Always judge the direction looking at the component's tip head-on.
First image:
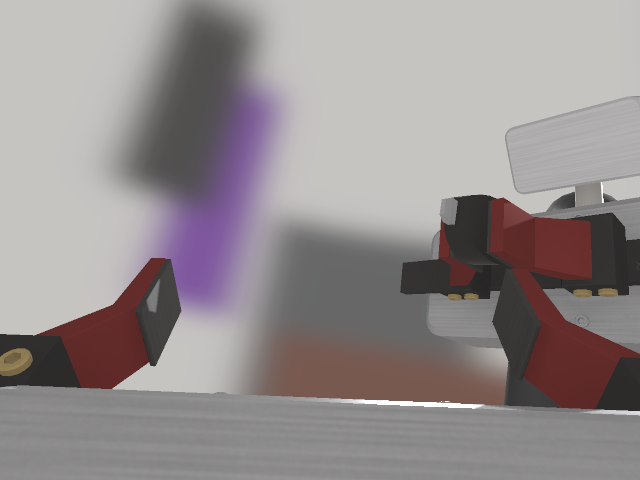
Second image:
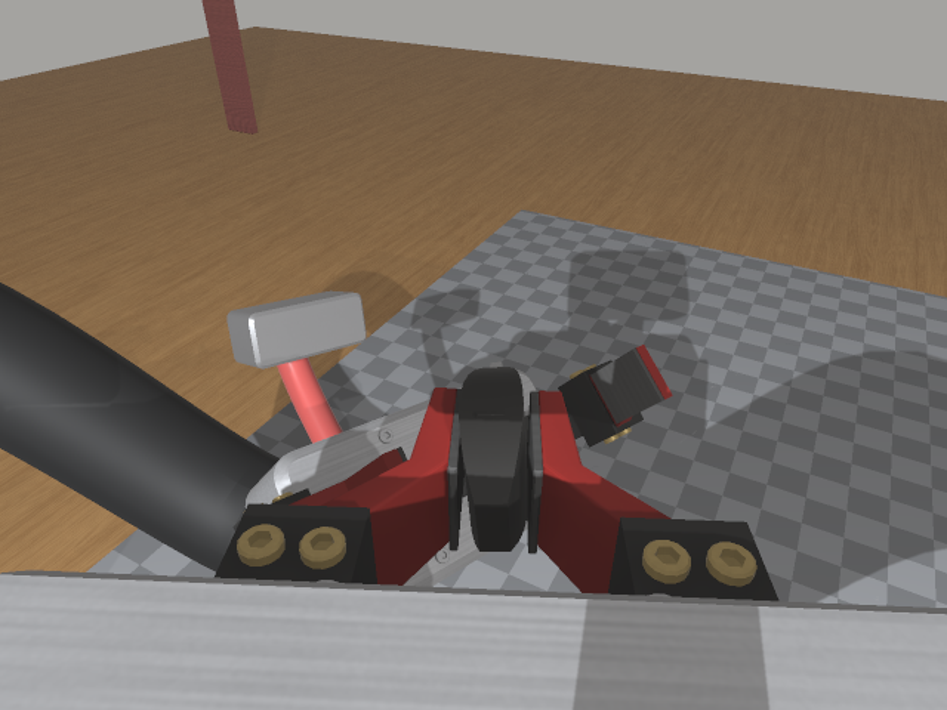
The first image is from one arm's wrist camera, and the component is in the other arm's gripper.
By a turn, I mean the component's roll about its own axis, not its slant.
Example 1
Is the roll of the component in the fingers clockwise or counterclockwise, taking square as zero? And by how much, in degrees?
clockwise, 4.9°
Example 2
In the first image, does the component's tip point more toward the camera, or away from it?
toward
